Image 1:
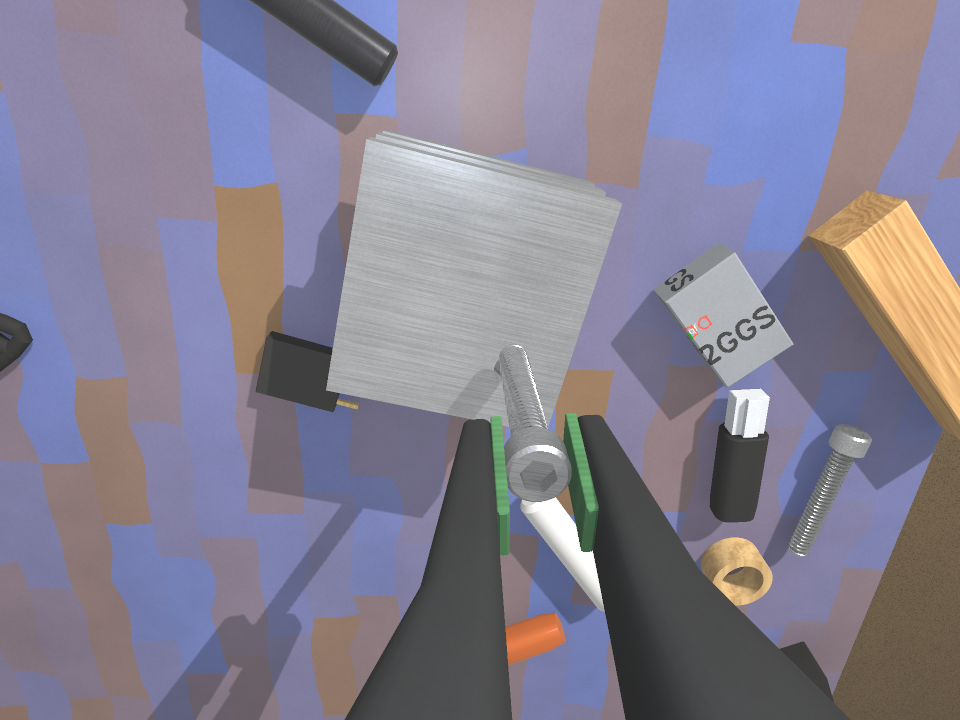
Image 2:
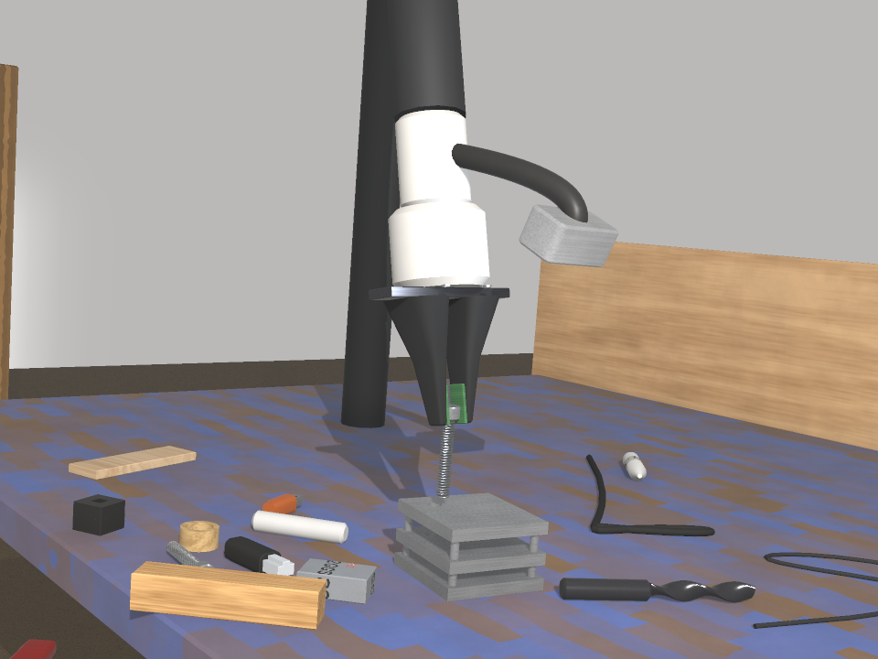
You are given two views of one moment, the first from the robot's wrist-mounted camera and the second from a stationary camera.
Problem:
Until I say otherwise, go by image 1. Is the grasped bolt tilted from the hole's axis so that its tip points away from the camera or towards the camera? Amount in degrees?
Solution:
1 degree away
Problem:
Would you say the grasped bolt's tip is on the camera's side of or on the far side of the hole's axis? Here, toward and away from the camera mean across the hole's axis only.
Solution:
camera's side
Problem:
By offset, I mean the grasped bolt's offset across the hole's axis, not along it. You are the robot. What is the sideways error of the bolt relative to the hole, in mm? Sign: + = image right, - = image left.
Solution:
+1.6 mm
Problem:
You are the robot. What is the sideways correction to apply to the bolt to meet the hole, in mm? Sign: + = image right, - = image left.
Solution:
-1.6 mm
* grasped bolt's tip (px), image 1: (513, 357)
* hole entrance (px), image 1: (509, 370)
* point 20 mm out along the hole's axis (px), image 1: (515, 403)
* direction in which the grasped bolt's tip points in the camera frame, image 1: [-0.03, -0.39, 0.92]
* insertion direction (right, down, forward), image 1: [-0.03, -0.41, 0.91]
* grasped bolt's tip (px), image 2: (442, 496)
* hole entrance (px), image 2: (434, 504)
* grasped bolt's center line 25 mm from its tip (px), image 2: (446, 456)
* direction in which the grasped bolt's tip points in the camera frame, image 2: [-0.08, 0.99, 0.12]
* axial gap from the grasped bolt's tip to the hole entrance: 0.67 cm
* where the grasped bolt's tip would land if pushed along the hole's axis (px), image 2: (441, 507)
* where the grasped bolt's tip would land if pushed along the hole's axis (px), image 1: (511, 347)
